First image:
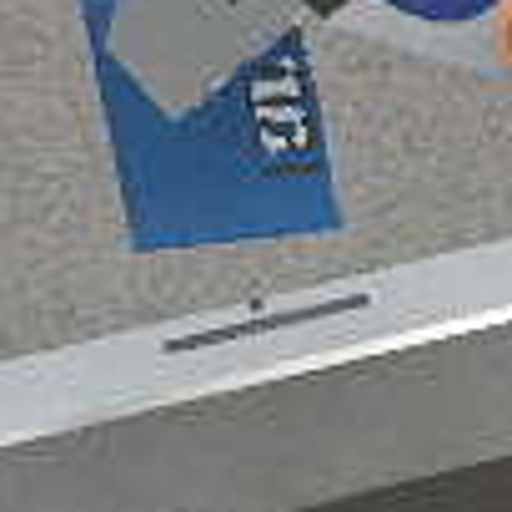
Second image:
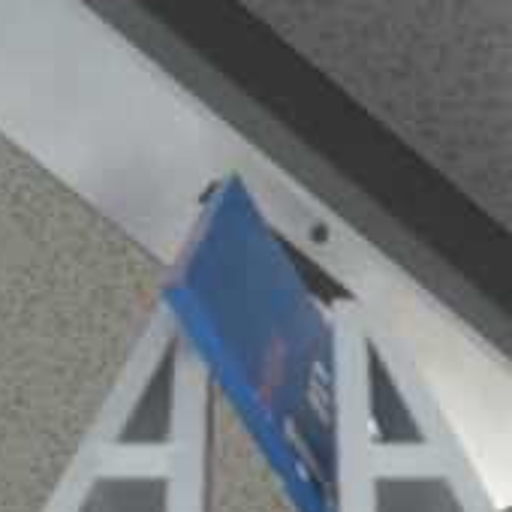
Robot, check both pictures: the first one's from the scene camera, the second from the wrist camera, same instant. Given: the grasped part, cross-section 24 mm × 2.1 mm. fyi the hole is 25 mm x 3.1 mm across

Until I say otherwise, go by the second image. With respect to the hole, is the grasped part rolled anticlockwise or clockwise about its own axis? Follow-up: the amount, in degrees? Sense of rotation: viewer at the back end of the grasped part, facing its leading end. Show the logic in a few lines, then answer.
Across its leading end, its midline runs from [279, 281] to [297, 271]
Matched to the hole, that would run from [281, 284] to [295, 269]
So it's rolled about 19° clockwise
Answer: 19 degrees clockwise
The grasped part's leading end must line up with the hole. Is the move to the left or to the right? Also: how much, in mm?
0.3 mm right
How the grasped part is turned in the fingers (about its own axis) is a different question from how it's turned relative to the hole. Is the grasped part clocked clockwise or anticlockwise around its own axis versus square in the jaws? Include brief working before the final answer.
Across its leading end, its midline runs from [279, 281] to [297, 271]
Square in the fingers, that would run from [277, 276] to [298, 277]
So it's rolled about 31° anticlockwise
Answer: Anticlockwise
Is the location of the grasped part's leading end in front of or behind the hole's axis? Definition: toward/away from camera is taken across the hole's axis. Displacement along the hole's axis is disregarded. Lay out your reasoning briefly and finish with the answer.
The second image: leading end at [288, 276], hole at [293, 261]
The first image: leading end at [238, 238], hole at [267, 323]
Let g be the gap along the axis, d the offset away from the second image's camera, and s the offset to the right in the second image
s ≈ -0.3 mm
In the second image it looks 1.5 mm out along the axis: 0.35 g + 0.94 d = 1.5
In the first image it looks 10.0 mm out along the axis: 0.87 g - 0.33 d + 0.36 s = 10.0
Solving: g = 10.7 mm, d = -2.4 mm
Answer: In front
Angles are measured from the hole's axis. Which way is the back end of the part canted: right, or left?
It's canted left.
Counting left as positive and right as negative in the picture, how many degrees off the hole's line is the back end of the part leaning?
2°
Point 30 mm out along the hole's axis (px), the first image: [233, 90]
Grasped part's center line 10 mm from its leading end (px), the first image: [223, 161]
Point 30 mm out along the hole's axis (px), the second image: [277, 381]
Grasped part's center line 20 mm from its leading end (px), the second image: [268, 353]
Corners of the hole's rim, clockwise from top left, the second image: [214, 179], [388, 322], [369, 342], [196, 199]
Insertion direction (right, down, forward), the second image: [0.06, -0.28, 0.96]
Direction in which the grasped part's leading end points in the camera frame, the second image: [0.10, -0.25, 0.96]
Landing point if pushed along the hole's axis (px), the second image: [293, 241]
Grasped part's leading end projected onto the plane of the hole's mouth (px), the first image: [250, 319]
